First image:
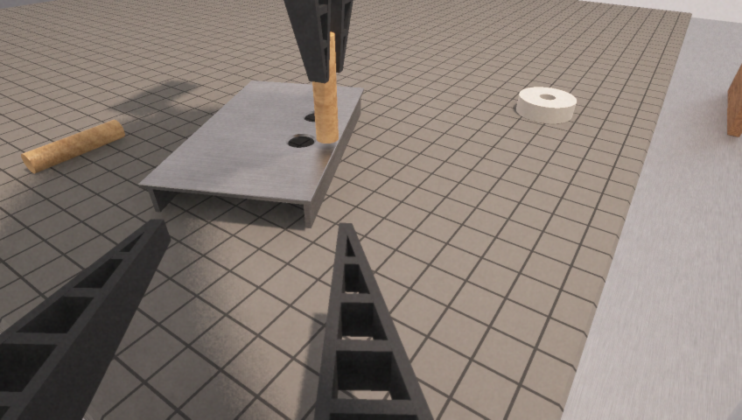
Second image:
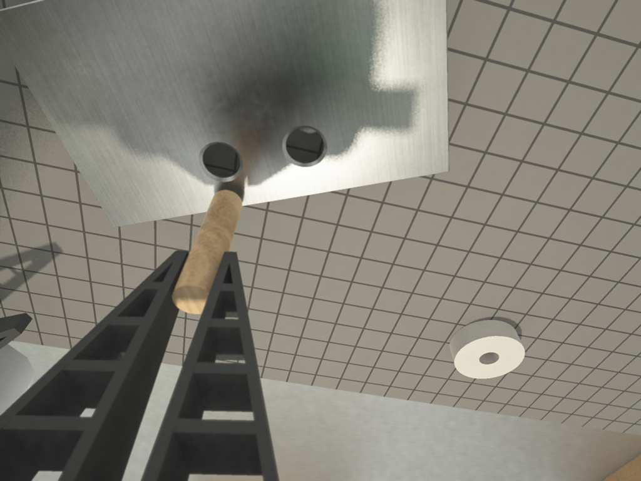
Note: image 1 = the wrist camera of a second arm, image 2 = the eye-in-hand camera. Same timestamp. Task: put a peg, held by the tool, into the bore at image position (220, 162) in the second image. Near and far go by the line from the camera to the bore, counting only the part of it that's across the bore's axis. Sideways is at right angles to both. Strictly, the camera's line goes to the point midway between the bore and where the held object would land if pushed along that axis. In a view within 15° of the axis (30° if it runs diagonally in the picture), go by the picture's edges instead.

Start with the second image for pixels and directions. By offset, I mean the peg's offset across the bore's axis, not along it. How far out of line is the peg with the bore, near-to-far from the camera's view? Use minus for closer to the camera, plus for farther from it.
+15.8 mm

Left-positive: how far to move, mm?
9.0 mm

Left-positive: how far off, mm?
-9.0 mm
